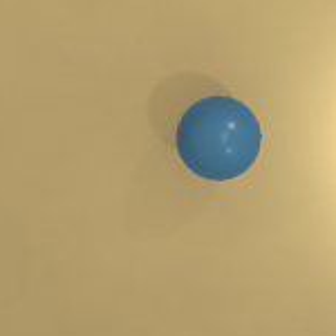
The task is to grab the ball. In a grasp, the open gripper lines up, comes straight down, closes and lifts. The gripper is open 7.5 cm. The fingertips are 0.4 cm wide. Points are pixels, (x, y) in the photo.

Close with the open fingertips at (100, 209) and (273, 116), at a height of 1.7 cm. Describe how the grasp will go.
It's held firmly, and lifts cleanly.
